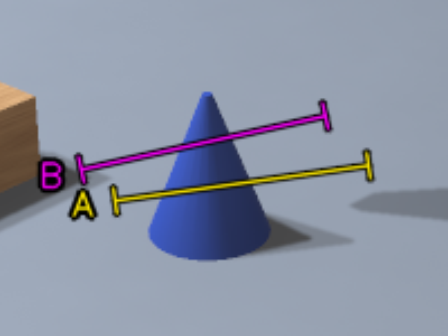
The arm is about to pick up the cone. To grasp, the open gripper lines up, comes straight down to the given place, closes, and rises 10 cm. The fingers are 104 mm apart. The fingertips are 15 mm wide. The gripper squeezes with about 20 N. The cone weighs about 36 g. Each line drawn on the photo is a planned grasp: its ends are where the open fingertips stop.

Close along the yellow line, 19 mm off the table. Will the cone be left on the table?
No.
